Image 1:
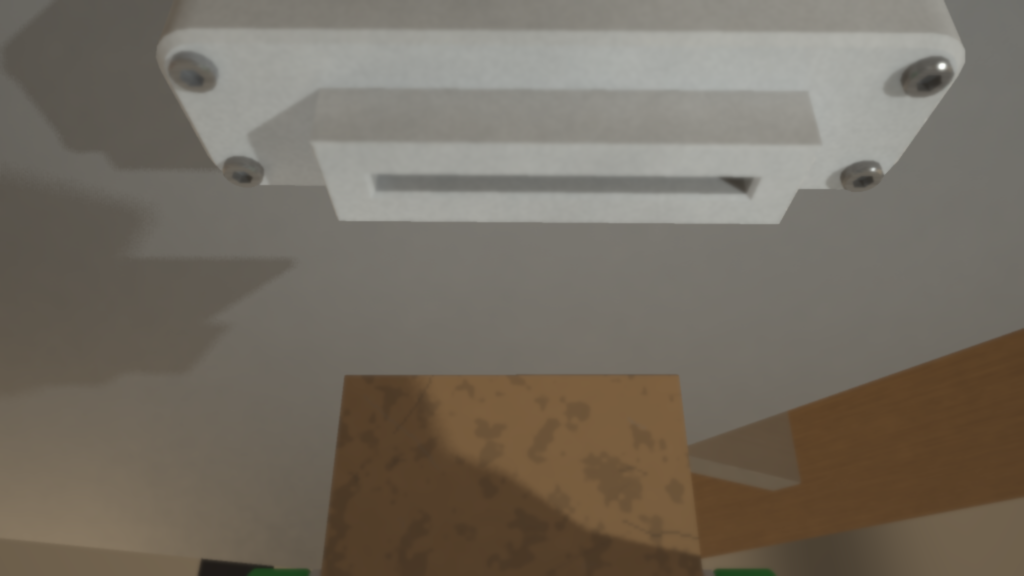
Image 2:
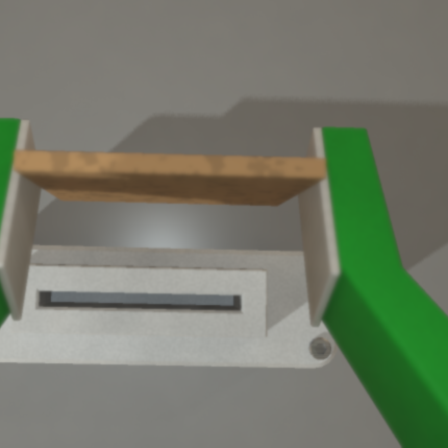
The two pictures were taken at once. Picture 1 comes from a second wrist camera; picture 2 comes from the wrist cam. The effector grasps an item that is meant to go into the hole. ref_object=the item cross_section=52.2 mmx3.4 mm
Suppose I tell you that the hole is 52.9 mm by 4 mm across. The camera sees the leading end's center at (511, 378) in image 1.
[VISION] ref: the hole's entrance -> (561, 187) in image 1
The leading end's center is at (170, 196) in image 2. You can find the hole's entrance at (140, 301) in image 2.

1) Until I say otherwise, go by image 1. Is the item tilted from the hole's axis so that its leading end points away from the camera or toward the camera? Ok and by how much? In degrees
Toward, 0.9°
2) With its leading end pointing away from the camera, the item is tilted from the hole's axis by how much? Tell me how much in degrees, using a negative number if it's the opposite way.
-0.9
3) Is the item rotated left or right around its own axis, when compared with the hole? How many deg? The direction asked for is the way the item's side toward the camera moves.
0.0°
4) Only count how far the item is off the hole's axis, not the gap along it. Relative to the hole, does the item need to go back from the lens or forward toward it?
Forward toward the lens, 25.8 mm.
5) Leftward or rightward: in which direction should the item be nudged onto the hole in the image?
Rightward
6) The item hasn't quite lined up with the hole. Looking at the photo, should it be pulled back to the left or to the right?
It should be pulled back to the right.
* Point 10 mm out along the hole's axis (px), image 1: (563, 247)
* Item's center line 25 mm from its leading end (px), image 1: (511, 543)
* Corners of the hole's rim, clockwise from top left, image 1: (369, 177), (755, 180), (747, 197), (374, 195)
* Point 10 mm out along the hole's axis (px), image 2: (139, 303)
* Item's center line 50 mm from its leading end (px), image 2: (170, 170)
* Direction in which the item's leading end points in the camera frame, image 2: [-0.03, 0.16, 0.99]
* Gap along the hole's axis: 17.7 mm
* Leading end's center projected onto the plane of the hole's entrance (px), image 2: (169, 201)
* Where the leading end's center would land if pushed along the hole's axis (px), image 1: (512, 281)
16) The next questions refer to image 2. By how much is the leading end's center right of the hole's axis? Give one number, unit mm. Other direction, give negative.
7.4
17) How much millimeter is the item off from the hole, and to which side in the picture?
7.4 mm to the right
